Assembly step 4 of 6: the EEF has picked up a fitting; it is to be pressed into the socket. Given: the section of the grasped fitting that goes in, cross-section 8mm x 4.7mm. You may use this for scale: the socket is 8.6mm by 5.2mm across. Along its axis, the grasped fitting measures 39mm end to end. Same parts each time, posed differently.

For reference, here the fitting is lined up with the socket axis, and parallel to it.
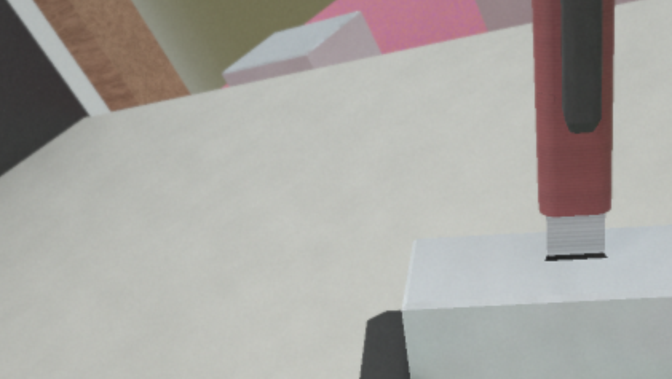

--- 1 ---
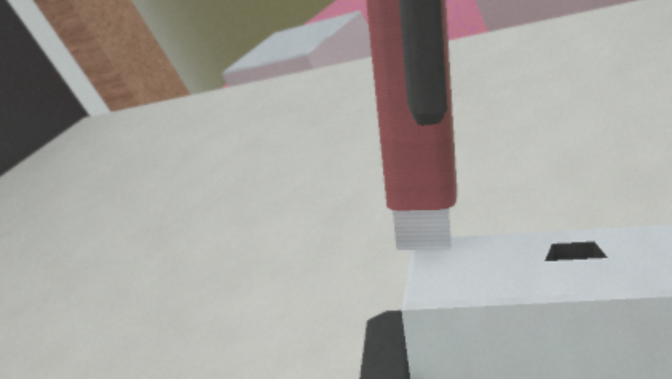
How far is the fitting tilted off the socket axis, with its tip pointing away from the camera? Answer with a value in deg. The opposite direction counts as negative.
-4

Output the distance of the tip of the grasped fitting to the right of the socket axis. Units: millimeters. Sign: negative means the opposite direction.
-21.4

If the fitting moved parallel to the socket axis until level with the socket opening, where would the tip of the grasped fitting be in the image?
[426, 248]

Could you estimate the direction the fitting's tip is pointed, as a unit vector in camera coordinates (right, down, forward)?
[0.05, 0.88, 0.48]

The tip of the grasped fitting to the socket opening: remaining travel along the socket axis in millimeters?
0.9 mm

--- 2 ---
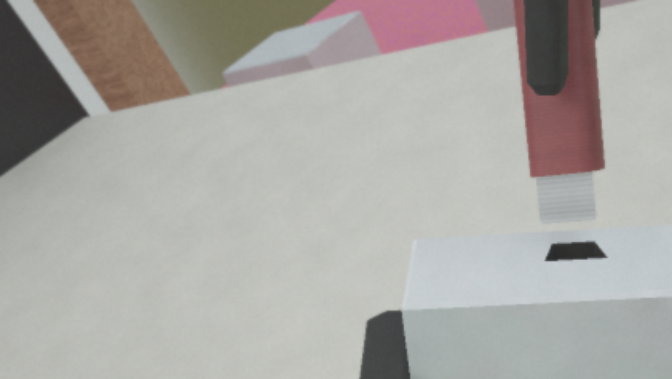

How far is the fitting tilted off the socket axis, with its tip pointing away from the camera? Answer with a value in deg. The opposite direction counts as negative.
-20

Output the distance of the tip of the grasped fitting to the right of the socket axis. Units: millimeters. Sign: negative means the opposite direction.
-0.3

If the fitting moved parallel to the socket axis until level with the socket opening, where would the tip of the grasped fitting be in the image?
[572, 245]

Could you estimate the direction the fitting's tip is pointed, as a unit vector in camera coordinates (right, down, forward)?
[0.11, 0.97, 0.21]

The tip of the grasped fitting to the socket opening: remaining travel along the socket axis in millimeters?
4.0 mm
